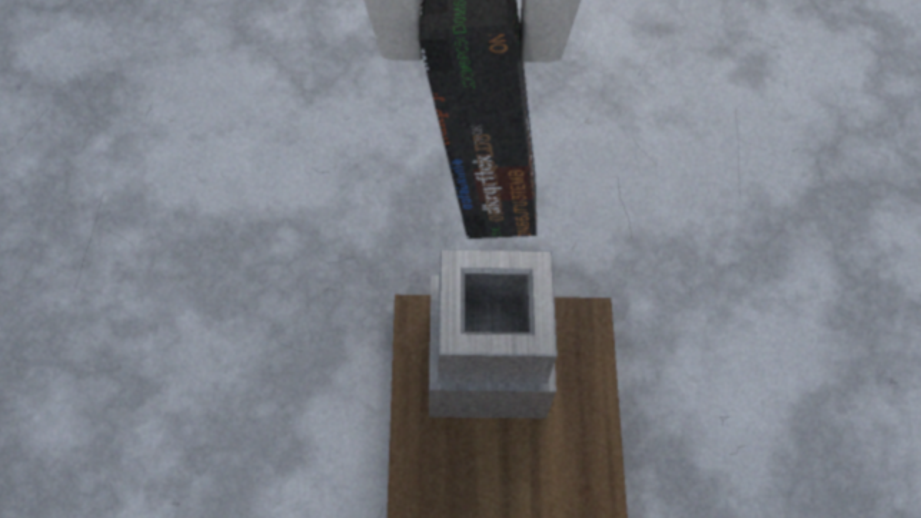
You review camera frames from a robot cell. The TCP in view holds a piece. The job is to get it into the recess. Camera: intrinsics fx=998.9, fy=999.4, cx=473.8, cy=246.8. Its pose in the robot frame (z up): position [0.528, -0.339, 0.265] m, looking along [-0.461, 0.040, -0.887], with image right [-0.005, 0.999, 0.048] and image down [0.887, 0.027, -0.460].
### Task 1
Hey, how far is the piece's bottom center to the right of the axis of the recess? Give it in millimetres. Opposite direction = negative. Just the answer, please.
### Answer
-2.1
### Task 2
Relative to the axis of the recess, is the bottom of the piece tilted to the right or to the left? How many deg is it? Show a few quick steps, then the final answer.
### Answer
Bottom at (502, 209)
50 mm back along its center line: (475, 54)
If it were straight, that would be at (524, 57)
The difference has a component of 48.8 px to the left
At about 6.16 px/mm, that's 48.8 / 6.16 = 7.9 mm
Its rear end leans asin(7.9 / 50) = 9° that way, so its bottom points to the right
=> right, 9 deg
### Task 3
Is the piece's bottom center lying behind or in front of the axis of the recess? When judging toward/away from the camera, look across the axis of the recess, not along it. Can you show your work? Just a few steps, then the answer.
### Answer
Bottom at (502, 209), recess at (497, 300)
Gap along the axis ≈ 36.0 mm
Pushed straight in, it lands at (491, 284)
Its miss has a component of 15.5 px away from the viewer
Scale that way ≈ 3.82 px/mm
Offset = 15.5 / 3.82 = 4.1 mm
=> behind
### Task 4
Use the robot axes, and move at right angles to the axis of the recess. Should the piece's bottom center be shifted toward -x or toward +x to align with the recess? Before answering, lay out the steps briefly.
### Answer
Move to the right ≈ 2.1 mm, along [0.14, 0.99, 0.00]
Move away from the viewer ≈ -4.0 mm, along [-0.99, 0.14, 0.00]
x: 2.1 × 0.14 + -4.0 × -0.99 = 4.3 mm
=> +x
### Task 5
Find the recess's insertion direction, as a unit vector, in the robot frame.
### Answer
[0.00, 0.00, -1.00]
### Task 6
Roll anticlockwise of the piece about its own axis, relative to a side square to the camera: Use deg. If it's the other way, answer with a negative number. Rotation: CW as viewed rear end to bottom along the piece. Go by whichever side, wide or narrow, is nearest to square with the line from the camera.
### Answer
-8
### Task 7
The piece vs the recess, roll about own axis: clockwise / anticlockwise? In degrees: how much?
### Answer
clockwise, 1 deg
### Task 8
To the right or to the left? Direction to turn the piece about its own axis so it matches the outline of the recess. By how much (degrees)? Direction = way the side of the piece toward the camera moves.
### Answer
right, 1 deg
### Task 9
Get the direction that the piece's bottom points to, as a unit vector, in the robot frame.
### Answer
[0.01, 0.16, -0.99]
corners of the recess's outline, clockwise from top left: (465, 271), (528, 272), (530, 331), (465, 330)
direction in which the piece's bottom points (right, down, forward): [0.11, 0.47, 0.87]
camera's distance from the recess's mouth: 23.7 cm
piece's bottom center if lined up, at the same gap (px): (509, 228)
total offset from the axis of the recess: 4.5 mm
